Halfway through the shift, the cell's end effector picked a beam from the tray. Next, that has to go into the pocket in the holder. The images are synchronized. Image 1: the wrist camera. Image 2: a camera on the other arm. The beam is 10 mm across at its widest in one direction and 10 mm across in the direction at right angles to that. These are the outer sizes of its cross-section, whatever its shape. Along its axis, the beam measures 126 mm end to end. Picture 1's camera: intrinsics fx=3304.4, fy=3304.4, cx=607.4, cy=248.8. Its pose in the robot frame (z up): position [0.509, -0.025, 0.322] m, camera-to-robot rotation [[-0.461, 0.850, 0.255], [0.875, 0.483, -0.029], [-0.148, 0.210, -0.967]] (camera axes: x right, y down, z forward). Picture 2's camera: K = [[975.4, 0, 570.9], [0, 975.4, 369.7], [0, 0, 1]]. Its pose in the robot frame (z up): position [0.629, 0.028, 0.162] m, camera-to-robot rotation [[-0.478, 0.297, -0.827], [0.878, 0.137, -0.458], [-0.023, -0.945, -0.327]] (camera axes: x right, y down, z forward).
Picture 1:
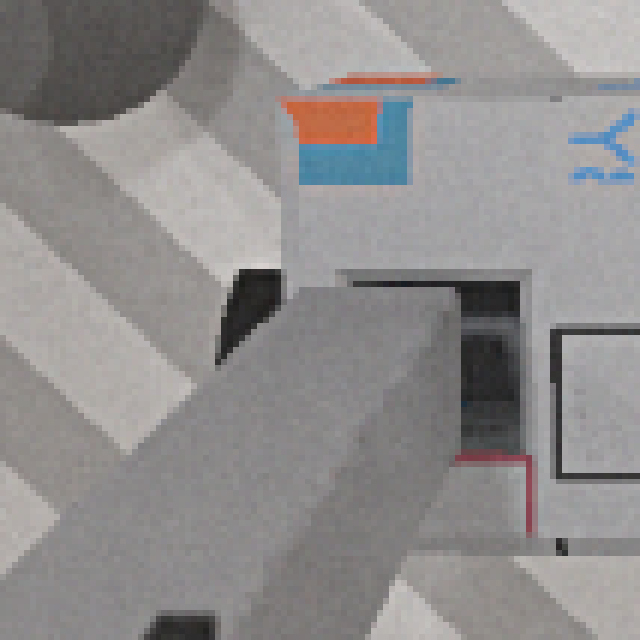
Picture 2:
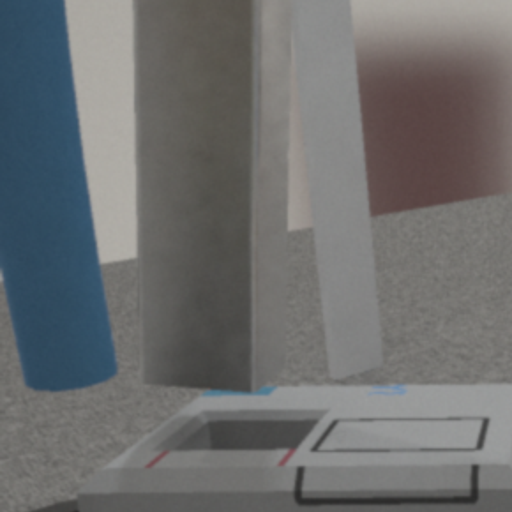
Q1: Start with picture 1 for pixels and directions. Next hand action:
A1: Swing the beam's back end 5° left, pivoting on its tip. Shift the beam 2.6 mm right and 0.7 mm toward the bottom of the picture. Then push it straight in.
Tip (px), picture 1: (377, 368)
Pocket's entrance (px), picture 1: (434, 369)
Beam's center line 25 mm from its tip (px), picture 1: (326, 440)
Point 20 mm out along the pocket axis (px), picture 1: (368, 424)
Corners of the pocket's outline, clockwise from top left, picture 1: (347, 282), (519, 283), (522, 455), (351, 454)
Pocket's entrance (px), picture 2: (246, 428)
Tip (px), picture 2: (215, 374)
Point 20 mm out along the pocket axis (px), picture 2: (226, 204)
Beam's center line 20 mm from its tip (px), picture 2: (216, 146)
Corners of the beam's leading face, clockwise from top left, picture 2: (136, 383), (180, 357), (287, 366), (255, 393)
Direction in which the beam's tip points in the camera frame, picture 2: [-0.09, 0.97, 0.23]
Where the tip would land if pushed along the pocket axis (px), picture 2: (220, 426)
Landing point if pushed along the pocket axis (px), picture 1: (393, 356)
